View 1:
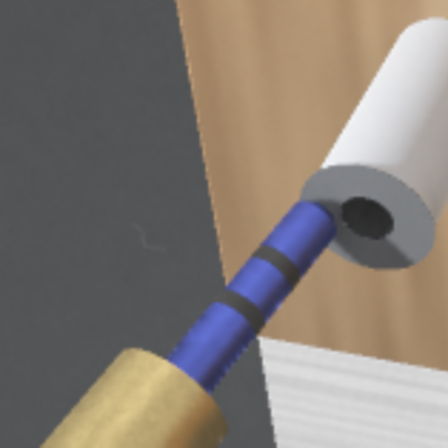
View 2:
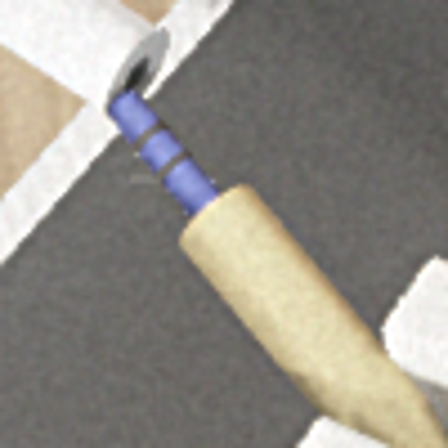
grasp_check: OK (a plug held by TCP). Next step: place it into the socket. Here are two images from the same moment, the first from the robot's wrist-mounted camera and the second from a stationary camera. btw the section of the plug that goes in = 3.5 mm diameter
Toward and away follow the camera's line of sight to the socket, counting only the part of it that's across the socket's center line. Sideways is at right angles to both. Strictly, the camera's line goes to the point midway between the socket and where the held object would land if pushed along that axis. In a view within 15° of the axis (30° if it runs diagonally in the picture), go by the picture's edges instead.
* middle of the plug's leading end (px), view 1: (320,213)
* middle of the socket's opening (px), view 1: (367,217)
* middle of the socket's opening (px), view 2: (137,73)
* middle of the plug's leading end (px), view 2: (119,100)
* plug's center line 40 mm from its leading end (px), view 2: (398,436)
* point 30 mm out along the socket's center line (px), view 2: (403,251)
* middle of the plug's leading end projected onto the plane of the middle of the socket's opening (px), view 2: (115,97)
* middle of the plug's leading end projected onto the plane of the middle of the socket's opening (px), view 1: (323,208)

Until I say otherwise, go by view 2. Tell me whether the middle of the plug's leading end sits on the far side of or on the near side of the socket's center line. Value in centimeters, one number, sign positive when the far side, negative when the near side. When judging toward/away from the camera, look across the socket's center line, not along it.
-0.13

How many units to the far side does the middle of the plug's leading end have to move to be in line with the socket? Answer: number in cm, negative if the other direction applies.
+0.13

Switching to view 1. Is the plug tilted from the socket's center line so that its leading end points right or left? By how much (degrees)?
right, 9°

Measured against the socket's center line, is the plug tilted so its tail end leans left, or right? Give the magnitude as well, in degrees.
left, 9°
